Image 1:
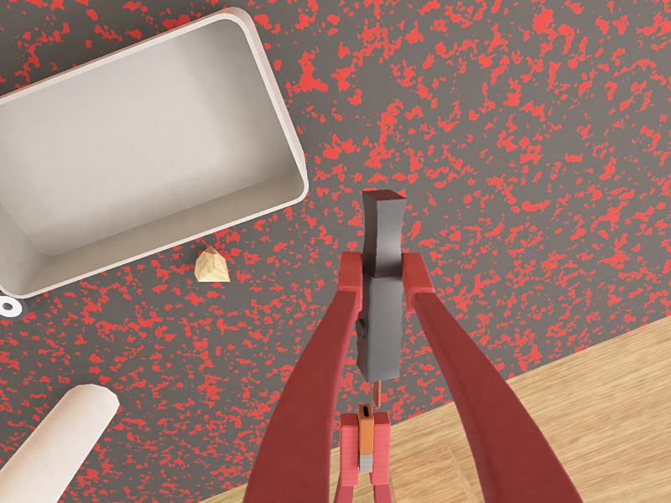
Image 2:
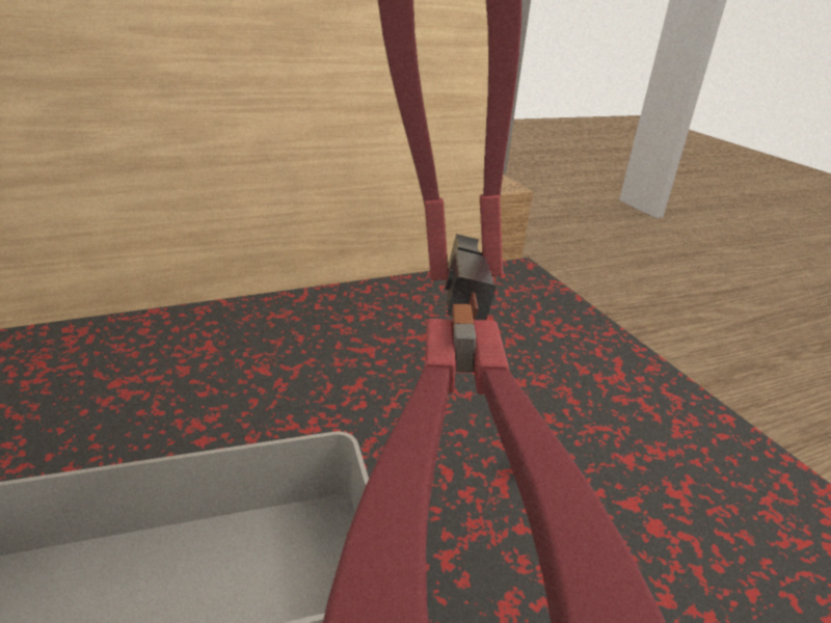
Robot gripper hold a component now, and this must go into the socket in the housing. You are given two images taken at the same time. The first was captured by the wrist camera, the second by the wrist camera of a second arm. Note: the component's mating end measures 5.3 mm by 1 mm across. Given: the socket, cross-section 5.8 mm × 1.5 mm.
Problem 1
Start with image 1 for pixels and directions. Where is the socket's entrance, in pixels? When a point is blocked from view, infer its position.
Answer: (365,411)
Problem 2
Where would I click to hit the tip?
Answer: (376,403)
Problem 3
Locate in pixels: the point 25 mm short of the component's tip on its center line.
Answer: (378,341)
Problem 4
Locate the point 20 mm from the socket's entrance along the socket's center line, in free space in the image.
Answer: (367,363)
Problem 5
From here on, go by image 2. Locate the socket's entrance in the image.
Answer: (460,319)
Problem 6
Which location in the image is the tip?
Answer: (474,316)
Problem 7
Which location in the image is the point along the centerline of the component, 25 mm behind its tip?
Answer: (469,289)
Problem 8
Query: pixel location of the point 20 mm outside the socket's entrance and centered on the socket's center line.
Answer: (458,297)
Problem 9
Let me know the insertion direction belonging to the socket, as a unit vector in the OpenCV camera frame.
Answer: [-0.04, 0.32, -0.94]
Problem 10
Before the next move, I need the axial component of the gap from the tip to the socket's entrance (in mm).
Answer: 3
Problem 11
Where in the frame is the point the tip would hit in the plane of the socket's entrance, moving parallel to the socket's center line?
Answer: (474,320)
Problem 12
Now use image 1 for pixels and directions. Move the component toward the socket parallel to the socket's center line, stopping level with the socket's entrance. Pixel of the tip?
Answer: (376,410)
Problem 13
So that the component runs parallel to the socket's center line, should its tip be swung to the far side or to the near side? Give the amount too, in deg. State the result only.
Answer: 0 deg
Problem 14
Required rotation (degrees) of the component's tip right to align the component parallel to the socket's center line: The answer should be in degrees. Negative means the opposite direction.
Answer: 0
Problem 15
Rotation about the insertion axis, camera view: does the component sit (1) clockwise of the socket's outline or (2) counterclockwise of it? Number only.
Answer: 2
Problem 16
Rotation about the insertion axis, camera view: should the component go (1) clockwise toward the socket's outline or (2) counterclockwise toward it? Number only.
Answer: 1
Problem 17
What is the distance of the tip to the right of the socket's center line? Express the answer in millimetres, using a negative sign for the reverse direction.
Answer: 4
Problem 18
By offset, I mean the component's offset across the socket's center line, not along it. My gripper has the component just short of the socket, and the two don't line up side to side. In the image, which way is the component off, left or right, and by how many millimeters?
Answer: Right, 4 mm
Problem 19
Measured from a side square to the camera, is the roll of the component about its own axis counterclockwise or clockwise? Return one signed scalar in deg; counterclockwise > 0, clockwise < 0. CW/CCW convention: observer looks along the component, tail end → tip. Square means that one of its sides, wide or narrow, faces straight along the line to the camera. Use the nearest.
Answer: 22
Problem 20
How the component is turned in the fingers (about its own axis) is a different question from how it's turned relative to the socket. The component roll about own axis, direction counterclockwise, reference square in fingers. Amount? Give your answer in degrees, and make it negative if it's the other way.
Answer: 18
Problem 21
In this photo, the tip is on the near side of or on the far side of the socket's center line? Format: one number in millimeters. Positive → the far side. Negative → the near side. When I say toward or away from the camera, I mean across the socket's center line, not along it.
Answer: 1
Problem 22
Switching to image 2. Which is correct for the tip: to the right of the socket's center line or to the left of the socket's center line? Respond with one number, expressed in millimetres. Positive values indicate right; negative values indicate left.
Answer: 4
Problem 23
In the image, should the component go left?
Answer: Yes
